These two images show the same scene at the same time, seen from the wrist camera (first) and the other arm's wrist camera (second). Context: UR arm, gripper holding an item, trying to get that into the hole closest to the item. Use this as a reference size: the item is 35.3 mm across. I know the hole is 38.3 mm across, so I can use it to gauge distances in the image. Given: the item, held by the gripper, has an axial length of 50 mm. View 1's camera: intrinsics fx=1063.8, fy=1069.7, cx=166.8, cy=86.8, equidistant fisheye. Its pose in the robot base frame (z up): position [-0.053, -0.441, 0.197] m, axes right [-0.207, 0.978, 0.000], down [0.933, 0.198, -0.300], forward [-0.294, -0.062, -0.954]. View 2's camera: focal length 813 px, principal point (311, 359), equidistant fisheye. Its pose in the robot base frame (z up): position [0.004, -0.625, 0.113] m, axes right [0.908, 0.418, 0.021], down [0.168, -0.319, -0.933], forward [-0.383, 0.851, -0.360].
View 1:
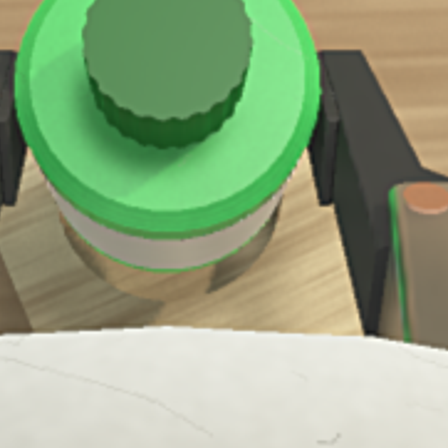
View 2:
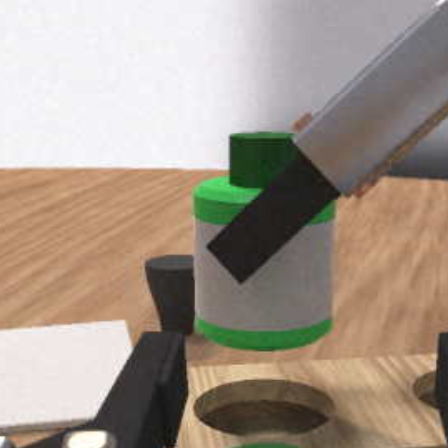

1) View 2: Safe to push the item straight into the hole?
Yes. It's lined up and straight, so slide it straight in.
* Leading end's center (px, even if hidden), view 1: (167, 155)
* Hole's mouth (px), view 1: (169, 186)
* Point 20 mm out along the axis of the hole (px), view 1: (169, 158)
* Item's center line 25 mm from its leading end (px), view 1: (167, 107)
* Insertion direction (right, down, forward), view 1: [0.00, 0.30, 0.95]
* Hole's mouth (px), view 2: (264, 406)
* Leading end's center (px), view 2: (263, 330)
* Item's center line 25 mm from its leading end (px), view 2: (264, 235)
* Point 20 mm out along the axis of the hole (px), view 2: (264, 335)
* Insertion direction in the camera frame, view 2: [-0.02, 0.93, 0.36]
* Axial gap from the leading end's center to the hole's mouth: 22 mm
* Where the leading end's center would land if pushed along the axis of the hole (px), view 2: (264, 406)
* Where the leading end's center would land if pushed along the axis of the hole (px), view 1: (167, 186)
